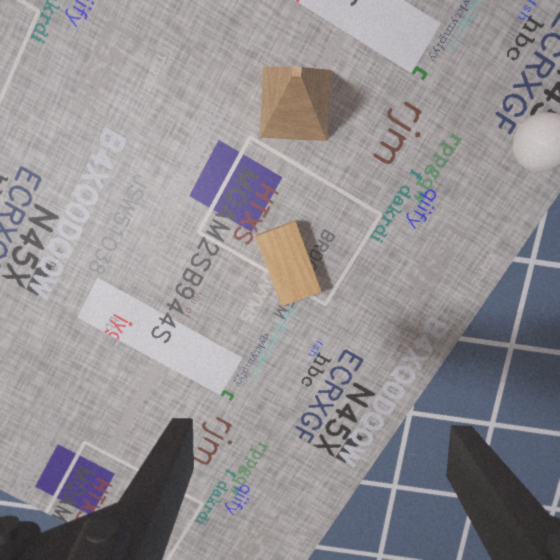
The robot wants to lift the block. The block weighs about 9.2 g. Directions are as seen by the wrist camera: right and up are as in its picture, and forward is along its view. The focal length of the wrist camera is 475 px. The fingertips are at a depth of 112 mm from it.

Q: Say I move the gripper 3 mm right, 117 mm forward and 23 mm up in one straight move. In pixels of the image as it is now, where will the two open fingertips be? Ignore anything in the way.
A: (243, 313) and (368, 316)

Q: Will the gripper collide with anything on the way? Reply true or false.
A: false

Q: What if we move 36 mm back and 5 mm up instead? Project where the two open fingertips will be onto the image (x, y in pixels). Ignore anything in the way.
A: (153, 492) and (528, 503)

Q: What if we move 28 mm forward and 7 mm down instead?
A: (211, 436) and (414, 441)

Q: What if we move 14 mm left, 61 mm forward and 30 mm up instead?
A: (185, 305) and (350, 309)

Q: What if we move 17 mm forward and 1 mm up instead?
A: (204, 418) and (426, 424)

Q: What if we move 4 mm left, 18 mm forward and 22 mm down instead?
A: (189, 502) and (409, 508)

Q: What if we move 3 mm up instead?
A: (193, 430) and (448, 437)
